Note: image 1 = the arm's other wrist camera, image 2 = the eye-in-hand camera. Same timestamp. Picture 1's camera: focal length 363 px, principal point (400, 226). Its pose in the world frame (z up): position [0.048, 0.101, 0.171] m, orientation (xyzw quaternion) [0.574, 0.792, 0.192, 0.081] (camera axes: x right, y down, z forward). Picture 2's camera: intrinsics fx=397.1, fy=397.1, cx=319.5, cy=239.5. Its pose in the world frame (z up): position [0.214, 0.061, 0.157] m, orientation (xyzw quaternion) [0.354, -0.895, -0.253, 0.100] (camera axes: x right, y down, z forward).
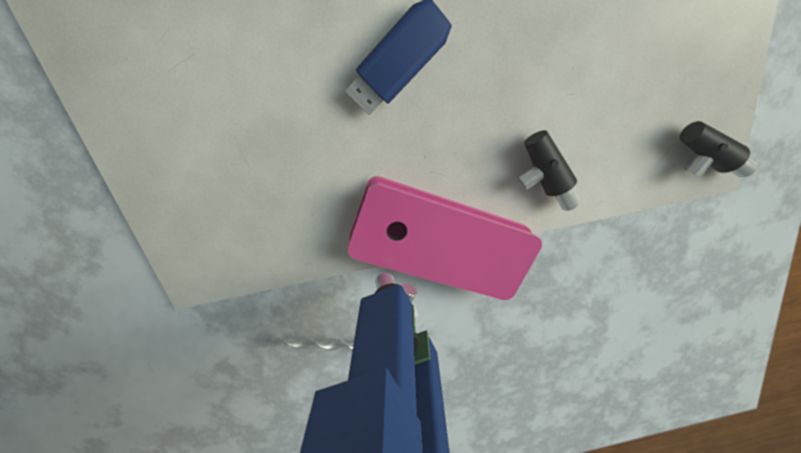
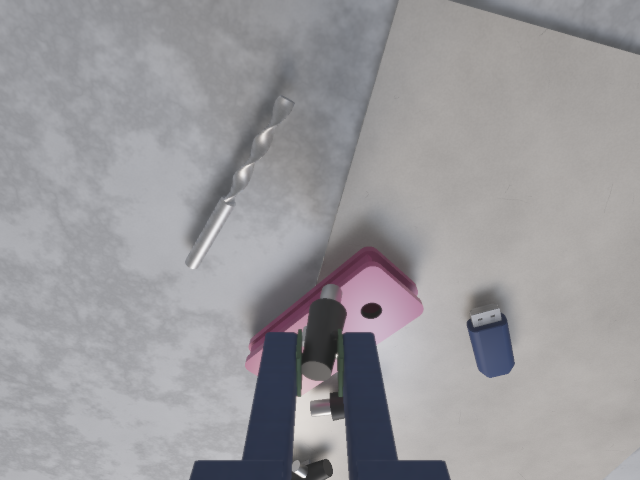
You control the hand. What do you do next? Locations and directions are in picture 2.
Tilt the grasped piece's tail end 10.0° right and 3.5° to the near side, pivoting on its tip. Shift the grasped piece 16.6 mm right and 17.8 mm to the far side. Then push it straight in.

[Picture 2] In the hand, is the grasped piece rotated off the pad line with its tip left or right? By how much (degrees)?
Right, 9.5°
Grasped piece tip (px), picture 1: (384, 280)
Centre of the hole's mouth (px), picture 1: (396, 231)
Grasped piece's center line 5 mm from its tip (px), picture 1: (386, 286)
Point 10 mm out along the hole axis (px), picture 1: (398, 240)
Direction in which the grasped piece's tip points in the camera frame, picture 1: [-0.23, -0.49, 0.84]
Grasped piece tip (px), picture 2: (332, 291)
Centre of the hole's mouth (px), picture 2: (371, 310)
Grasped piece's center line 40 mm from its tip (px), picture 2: (316, 368)
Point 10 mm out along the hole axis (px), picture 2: (373, 326)
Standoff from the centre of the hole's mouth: 4.9 mm
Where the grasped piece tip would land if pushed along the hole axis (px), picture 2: (331, 284)
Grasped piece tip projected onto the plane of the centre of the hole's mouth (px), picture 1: (383, 274)
